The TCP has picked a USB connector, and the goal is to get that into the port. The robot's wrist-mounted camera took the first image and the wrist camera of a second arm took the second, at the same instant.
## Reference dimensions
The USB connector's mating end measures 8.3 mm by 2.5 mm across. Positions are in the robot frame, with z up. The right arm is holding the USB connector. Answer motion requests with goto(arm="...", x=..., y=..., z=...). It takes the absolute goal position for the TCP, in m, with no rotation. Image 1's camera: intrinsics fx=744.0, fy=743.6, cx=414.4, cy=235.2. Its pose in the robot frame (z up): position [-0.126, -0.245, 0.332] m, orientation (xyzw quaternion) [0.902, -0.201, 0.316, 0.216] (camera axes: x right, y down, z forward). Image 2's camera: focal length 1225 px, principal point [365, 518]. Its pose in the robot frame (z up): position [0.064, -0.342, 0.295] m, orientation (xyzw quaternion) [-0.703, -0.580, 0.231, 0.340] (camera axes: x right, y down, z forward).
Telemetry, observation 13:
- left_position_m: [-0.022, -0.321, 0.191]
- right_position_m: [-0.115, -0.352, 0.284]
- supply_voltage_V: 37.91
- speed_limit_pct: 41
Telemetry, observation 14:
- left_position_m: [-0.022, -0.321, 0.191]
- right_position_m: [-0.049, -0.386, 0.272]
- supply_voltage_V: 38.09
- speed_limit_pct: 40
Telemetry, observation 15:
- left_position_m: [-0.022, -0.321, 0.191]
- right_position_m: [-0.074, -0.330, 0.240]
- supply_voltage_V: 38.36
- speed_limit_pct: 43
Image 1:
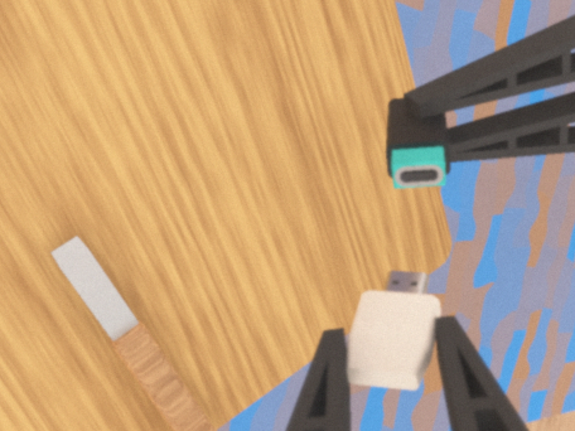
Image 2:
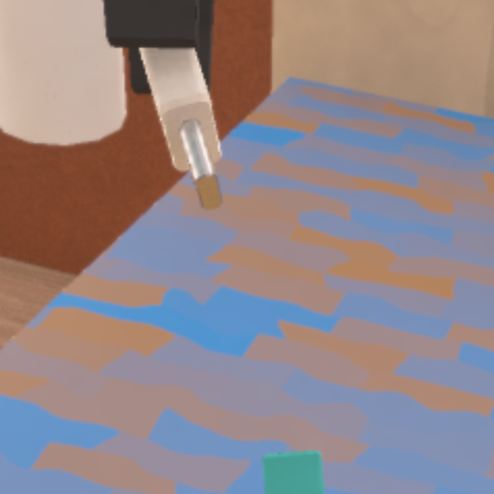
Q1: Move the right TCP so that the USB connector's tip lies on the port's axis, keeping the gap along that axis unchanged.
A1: goto(arm="right", x=-0.071, y=-0.324, z=0.243)
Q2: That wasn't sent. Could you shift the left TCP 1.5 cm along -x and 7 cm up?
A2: goto(arm="left", x=-0.037, y=-0.321, z=0.261)
